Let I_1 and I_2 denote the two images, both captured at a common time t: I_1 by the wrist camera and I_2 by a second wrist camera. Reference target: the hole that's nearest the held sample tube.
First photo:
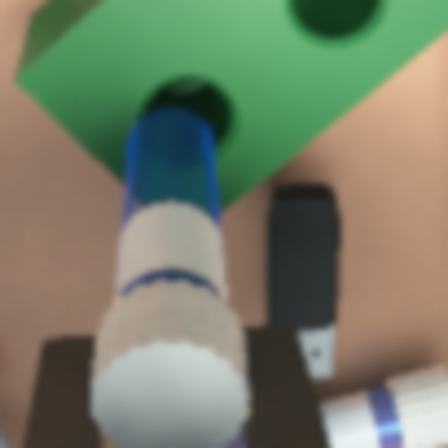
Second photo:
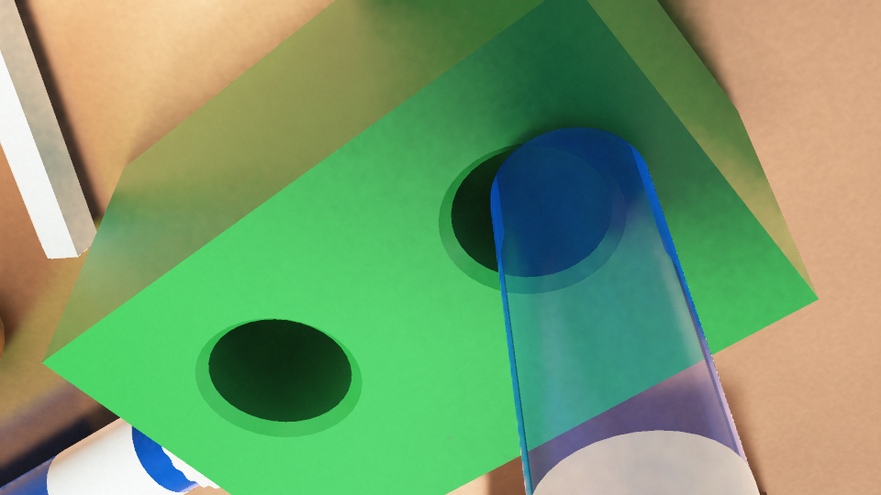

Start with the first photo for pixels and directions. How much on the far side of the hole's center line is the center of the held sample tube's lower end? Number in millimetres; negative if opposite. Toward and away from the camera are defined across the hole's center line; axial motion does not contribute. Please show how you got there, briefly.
The first photo: tip at [171, 145], hole at [187, 121]
The second photo: tip at [569, 189], hole at [532, 222]
Let g be the gap along the axis, d the offset away from the first photo's camera, and s the offset to the right in the first photo
s ≈ -2.8 mm
In the first photo it looks 3.1 mm out along the axis: 0.4 g + 0.92 d + 0.02 s = 3.1
In the second photo it looks -2.2 mm out along the axis: 0.6 g - 0.8 d - 0.08 s = -2.2
Solving: g = 0.3 mm, d = 3.3 mm
Answer: +3.3
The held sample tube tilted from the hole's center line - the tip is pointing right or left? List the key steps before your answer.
Tip at [171, 145]
50 mm back along its center line: [170, 332]
If it were straight, that would be at [186, 332]
The difference has a component of 15.6 px left
At about 9.2 px/mm, that's 15.6 / 9.2 = 1.7 mm
Its tail end leans asin(1.7 / 50) = 2° that way, so its tip points right
Answer: Right
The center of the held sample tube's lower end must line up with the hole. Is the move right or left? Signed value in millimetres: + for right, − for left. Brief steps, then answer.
Tip at [171, 145], hole at [187, 121]
Gap along the axis ≈ 0.3 mm
Pushed straight in, it lands at [170, 144]
Its miss has a component of 19.2 px left
Scale that way ≈ 6.81 px/mm
Offset = 19.2 / 6.81 = 2.8 mm
Answer: +2.8
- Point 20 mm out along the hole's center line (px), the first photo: [195, 181]
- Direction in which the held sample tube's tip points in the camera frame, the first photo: [0.05, -0.44, 0.90]
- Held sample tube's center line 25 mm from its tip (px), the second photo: [623, 426]
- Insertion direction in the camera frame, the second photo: [0.00, -0.62, 0.79]
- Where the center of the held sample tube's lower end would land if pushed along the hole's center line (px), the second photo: [568, 186]
